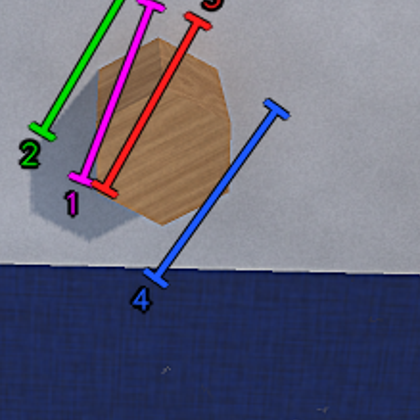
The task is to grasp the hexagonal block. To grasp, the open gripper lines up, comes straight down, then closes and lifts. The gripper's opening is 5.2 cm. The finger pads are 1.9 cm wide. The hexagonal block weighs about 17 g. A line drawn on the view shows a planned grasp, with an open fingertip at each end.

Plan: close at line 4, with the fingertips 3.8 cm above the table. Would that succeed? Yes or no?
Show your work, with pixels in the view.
Open fingertips: [155, 278] and [276, 109]
Way in: clear.
Between the pads: nothing. They close 0.6 cm short of it.
Answer: No
